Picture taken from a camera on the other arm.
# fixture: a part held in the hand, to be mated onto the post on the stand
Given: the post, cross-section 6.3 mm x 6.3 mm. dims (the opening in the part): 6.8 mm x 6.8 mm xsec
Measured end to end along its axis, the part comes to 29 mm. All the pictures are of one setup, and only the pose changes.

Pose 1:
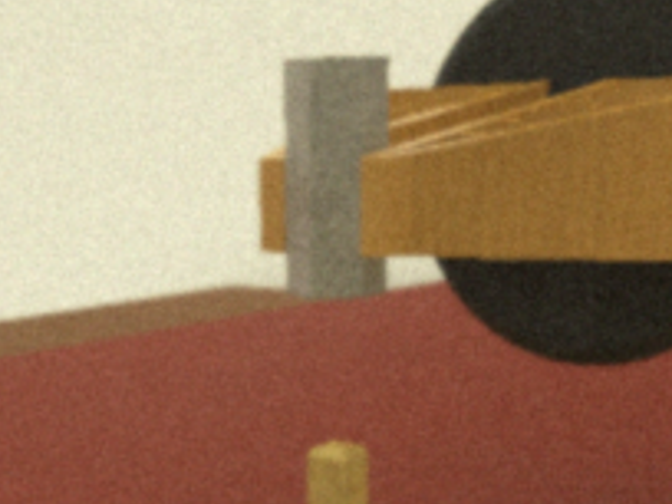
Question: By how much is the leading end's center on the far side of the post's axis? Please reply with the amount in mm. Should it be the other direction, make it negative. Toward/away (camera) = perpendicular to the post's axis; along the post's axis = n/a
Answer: 0.0

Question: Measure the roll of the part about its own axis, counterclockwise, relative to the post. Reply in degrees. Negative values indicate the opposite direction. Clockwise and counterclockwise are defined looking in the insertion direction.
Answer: 0

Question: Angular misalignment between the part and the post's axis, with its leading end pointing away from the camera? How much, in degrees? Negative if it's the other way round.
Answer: 0

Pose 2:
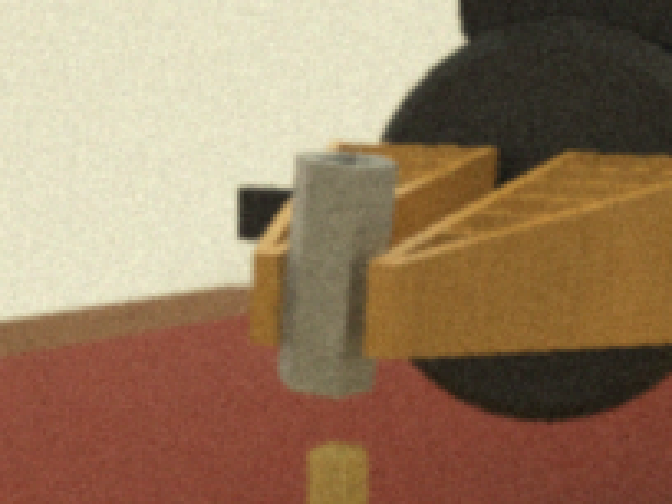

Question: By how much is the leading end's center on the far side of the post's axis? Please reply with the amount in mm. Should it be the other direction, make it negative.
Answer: -1.8

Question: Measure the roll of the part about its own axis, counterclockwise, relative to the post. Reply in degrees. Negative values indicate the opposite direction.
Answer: -15

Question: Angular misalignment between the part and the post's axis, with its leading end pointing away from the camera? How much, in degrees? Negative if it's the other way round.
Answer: 6

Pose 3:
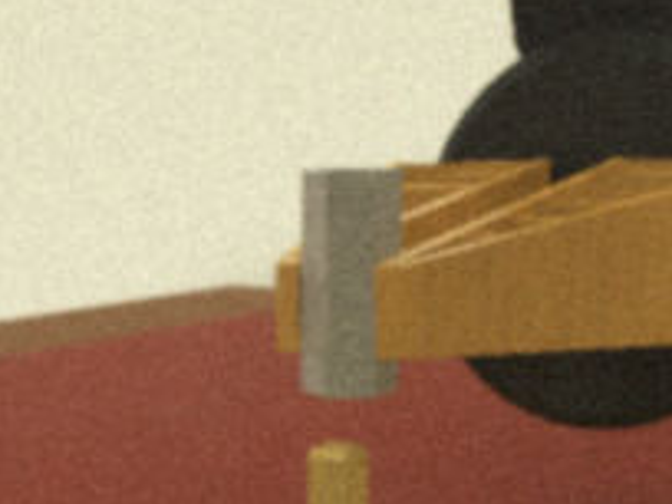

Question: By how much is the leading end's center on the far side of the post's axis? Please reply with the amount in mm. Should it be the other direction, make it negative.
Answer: 3.1

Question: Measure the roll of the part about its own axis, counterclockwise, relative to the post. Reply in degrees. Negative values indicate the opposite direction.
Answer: 0

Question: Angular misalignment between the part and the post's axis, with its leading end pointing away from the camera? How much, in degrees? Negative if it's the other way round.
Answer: 0

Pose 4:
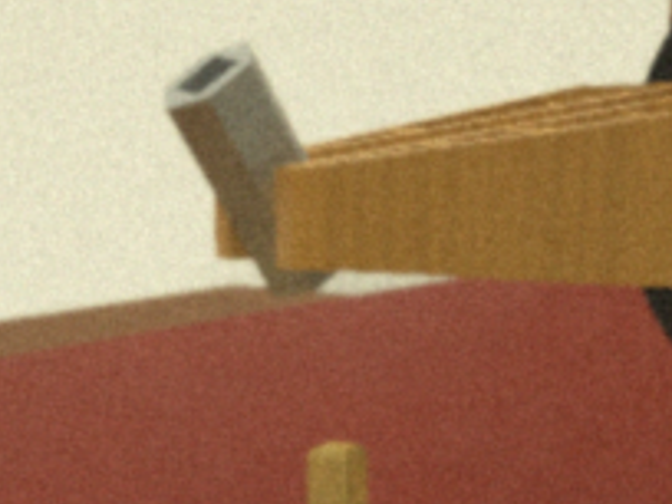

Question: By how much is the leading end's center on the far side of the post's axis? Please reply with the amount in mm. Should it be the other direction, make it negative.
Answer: 0.8

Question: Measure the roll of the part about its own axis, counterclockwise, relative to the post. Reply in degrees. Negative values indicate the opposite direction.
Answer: -30

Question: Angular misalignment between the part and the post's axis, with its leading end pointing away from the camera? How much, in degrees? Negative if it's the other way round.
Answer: 25

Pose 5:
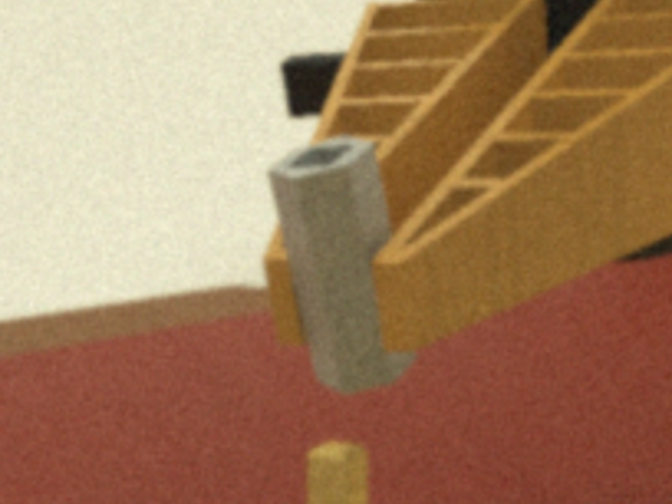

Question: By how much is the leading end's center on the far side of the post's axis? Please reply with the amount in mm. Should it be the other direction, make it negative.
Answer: -3.4

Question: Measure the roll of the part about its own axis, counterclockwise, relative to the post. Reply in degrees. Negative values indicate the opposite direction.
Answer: 0

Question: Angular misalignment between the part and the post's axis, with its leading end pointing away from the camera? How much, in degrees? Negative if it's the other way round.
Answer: 15

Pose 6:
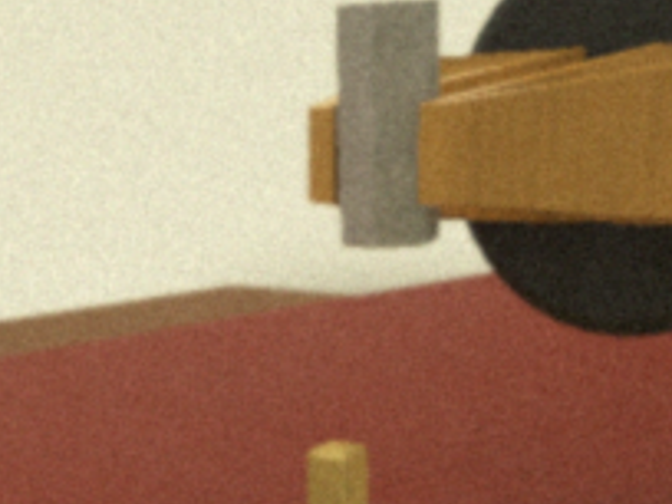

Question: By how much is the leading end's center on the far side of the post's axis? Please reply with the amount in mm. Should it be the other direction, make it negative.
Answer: 2.3

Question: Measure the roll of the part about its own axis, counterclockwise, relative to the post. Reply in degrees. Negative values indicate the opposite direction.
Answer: 11

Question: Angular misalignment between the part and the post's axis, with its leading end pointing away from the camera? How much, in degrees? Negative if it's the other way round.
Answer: 2
